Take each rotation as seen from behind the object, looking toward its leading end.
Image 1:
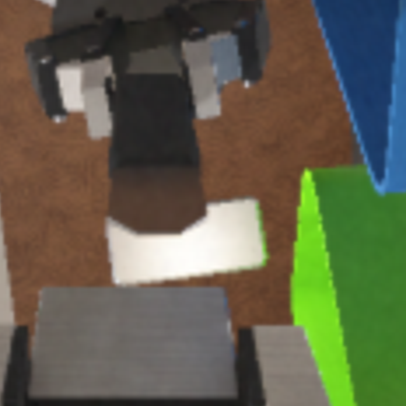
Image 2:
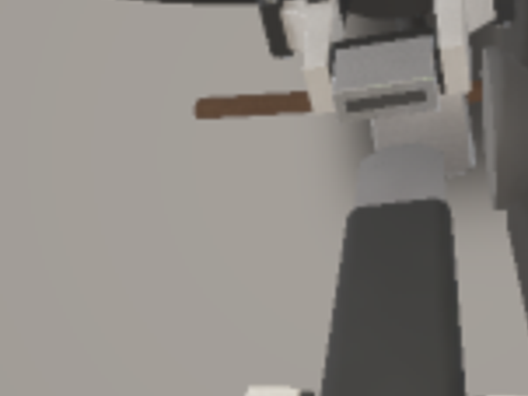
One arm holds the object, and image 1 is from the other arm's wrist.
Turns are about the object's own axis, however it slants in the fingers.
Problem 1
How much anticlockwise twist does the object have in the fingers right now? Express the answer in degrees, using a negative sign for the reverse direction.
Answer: 10
